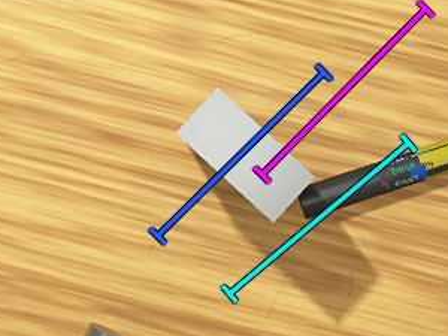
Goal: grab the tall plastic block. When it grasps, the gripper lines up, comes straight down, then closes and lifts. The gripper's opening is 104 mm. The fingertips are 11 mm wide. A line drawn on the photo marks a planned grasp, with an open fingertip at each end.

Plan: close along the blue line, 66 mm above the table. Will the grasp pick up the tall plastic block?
Yes.
